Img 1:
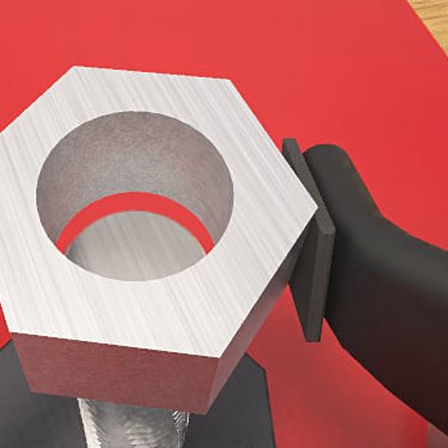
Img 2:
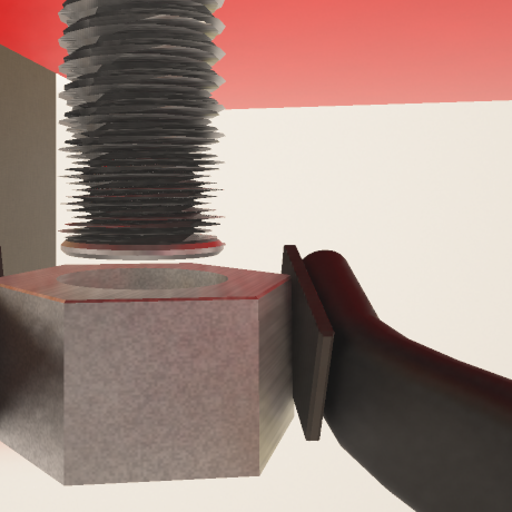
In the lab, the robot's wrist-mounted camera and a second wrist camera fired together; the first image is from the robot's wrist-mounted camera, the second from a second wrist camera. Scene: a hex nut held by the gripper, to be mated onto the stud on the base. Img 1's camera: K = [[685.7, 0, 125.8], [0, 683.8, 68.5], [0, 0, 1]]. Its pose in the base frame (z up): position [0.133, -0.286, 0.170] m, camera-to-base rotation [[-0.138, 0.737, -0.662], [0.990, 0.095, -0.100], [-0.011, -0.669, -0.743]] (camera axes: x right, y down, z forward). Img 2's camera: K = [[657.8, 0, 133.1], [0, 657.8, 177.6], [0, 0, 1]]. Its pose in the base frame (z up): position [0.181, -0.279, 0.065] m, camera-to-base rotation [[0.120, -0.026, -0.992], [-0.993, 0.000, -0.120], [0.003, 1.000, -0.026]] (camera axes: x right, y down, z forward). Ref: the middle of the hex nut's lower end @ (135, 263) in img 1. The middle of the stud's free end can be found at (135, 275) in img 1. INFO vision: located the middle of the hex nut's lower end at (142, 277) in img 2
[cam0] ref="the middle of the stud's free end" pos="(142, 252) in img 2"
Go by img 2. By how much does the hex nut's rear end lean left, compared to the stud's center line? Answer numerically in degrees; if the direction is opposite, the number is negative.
0
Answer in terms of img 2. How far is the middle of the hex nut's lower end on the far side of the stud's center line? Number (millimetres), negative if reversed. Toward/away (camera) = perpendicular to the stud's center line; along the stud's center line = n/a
0.2
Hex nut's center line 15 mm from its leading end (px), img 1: (134, 210)
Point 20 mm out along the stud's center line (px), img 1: (134, 205)
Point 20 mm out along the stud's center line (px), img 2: (142, 394)
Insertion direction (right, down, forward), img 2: [0.00, -1.00, 0.03]
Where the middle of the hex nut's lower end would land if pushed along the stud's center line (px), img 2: (142, 252)
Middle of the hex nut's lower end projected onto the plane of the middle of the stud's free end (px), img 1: (135, 274)
